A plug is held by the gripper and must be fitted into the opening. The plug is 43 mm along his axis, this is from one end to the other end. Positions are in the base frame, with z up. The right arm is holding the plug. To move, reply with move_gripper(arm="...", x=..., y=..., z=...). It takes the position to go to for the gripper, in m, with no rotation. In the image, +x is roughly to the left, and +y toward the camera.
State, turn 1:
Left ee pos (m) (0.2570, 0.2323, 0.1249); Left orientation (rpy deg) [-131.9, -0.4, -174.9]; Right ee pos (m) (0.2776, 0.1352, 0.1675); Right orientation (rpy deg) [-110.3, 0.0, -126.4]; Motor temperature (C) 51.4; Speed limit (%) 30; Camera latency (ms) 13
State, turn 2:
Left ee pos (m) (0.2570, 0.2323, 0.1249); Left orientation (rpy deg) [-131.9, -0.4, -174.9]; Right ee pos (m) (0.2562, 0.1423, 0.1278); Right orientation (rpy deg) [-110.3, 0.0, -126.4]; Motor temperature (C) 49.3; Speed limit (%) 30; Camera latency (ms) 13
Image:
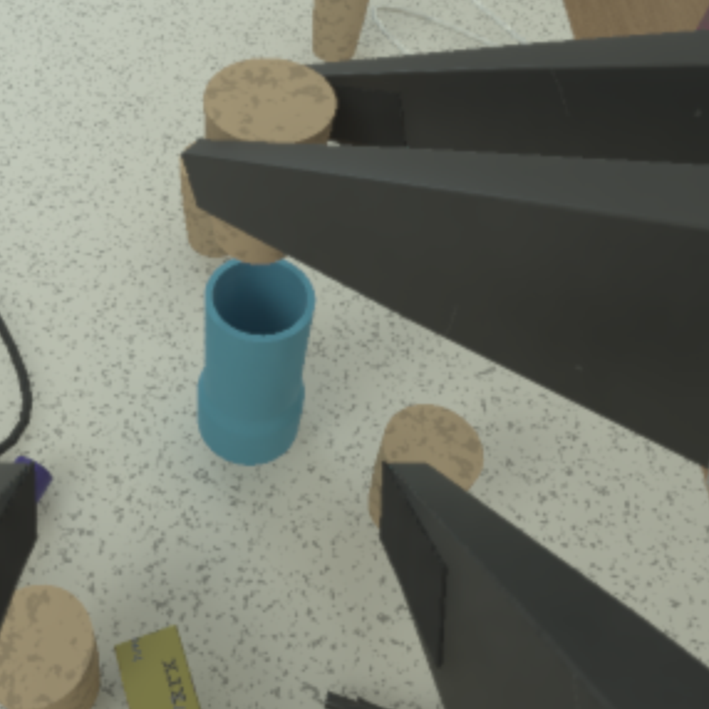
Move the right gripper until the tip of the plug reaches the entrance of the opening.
move_gripper(arm="right", x=0.2540, y=0.1443, z=0.1020)
